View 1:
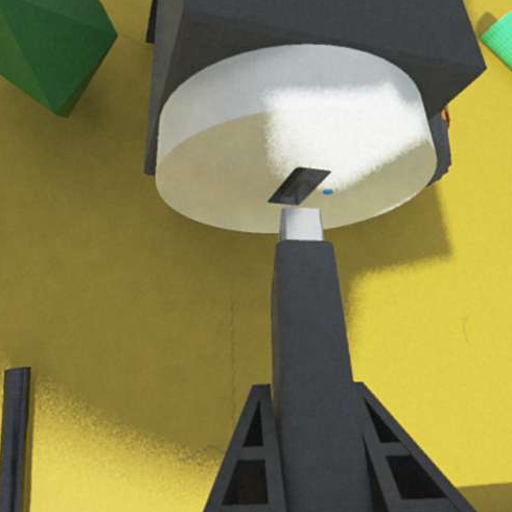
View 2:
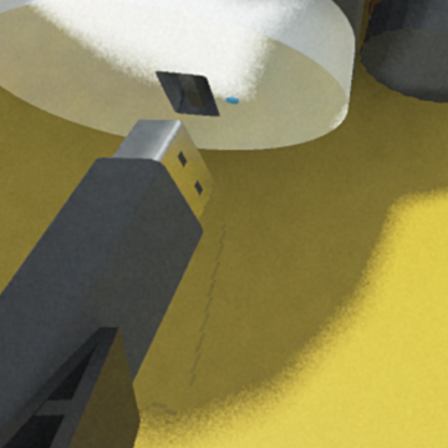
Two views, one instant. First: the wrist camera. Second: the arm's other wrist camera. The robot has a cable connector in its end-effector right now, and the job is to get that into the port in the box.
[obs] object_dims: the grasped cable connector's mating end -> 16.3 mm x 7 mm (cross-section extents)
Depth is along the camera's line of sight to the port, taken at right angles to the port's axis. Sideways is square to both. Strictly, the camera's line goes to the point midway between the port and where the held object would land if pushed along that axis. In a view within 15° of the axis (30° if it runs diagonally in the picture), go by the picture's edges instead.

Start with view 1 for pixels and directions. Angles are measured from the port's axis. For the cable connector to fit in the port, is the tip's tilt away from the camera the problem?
Yes
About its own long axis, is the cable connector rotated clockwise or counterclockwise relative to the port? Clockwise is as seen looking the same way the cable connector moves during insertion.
Counterclockwise
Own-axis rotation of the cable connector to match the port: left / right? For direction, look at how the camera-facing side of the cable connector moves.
Right
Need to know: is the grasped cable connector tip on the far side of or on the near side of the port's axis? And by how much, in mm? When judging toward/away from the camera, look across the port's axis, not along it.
2.2 mm to the far side
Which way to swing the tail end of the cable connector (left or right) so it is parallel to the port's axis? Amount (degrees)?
0°
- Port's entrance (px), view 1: (297, 187)
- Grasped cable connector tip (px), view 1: (297, 236)
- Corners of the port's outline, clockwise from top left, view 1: (296, 166), (333, 170), (298, 205), (266, 202)
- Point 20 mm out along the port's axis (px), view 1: (307, 291)
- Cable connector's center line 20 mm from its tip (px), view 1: (304, 336)
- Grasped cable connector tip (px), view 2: (179, 153)
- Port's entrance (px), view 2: (190, 95)
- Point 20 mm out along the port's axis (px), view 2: (156, 219)
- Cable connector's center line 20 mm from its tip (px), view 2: (110, 272)
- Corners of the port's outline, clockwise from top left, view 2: (153, 69), (206, 75), (220, 117), (175, 113)
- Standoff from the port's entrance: 9.0 mm
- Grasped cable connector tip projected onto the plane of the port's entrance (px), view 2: (192, 101)
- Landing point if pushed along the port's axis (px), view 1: (293, 192)
